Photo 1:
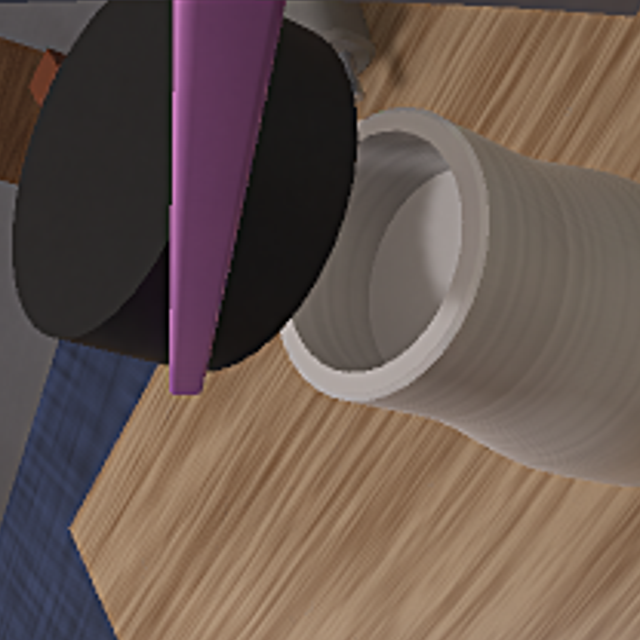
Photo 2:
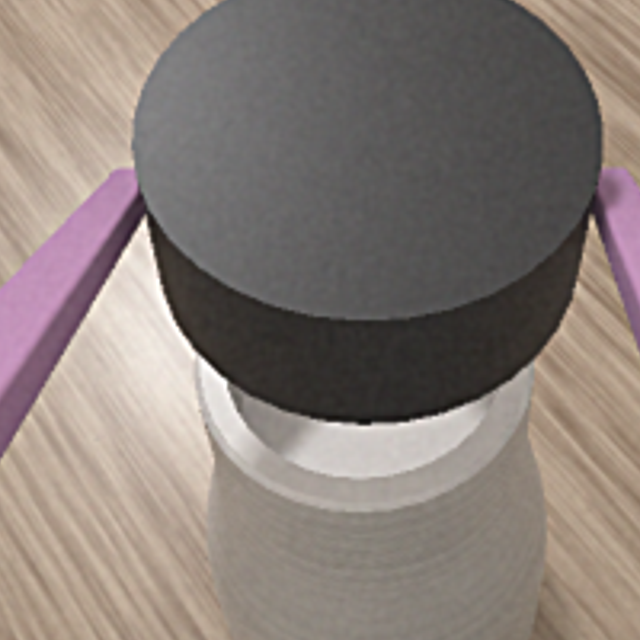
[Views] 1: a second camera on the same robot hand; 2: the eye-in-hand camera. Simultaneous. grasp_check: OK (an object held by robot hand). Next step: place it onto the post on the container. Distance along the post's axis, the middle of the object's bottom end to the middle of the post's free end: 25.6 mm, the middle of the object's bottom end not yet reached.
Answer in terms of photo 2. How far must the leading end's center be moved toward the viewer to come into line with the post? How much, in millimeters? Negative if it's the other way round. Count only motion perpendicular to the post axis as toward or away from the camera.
-0.2

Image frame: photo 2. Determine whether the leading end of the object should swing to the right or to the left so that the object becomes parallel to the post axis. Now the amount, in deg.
Right, 2 degrees

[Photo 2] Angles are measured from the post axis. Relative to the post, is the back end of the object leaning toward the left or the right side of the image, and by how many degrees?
Toward the right side, 2 degrees

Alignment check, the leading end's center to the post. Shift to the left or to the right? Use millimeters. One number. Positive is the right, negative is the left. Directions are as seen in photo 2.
-1.6
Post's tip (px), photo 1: [367, 249]
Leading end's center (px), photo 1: [233, 194]
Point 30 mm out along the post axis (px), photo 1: [208, 197]
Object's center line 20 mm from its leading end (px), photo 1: [109, 151]
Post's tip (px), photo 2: [364, 348]
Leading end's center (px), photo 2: [370, 238]
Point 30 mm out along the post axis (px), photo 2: [354, 215]
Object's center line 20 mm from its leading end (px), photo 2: [369, 129]
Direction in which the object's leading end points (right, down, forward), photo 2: [-0.03, 0.62, 0.79]
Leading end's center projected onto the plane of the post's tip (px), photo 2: [376, 349]
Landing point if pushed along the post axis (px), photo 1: [366, 239]
